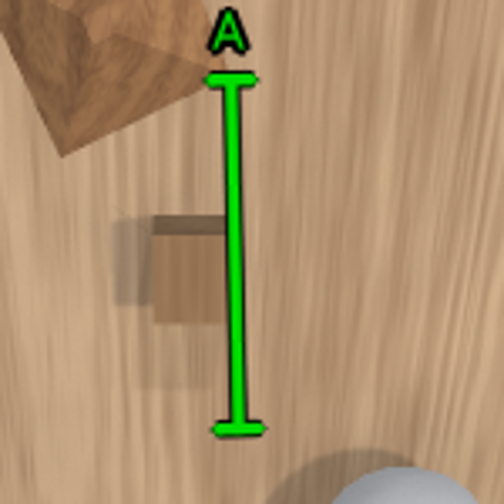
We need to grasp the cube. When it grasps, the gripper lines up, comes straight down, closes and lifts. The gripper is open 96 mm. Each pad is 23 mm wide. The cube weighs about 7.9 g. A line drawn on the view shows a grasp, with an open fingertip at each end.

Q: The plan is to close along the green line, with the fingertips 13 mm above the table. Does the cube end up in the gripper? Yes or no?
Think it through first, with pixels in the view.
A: Open fingertips: (231, 80) and (238, 428)
Way in: clear.
The fingers overlap it by 11 mm from their tips.
Width at the pads: 23 mm
Once gripped, the pads press on it head-on.
Weight: about 7.9 g
Center of mass: (194, 268), 8 mm horizontally from the middle of where it's gripped
The pads can hold that.
Answer: Yes
